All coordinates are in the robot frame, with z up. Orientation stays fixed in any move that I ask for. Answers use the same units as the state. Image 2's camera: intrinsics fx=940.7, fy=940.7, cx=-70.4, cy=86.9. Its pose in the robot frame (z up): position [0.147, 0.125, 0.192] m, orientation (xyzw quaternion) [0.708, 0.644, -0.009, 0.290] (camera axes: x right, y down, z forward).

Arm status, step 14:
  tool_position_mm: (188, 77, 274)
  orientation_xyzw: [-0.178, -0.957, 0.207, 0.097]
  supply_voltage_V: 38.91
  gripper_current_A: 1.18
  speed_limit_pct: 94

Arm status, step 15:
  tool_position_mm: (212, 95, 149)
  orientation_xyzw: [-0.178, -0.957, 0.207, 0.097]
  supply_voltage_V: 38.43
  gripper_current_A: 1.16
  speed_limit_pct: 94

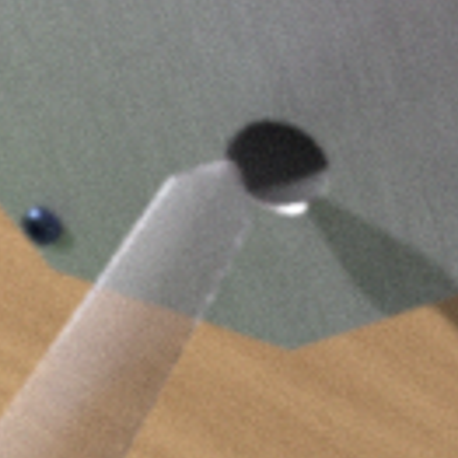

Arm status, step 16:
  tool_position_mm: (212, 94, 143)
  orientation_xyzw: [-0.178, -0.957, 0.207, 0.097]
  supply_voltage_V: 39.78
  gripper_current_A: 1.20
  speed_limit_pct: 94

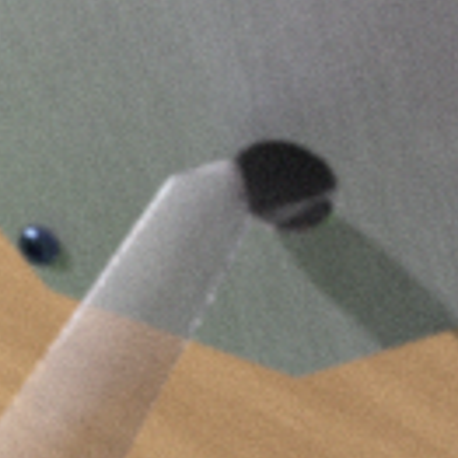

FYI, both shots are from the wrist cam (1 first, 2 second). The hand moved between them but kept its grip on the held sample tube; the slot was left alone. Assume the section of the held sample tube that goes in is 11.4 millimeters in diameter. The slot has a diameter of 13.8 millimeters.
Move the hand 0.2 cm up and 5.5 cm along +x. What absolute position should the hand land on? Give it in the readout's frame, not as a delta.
(267, 94, 145)

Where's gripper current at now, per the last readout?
1.20 A
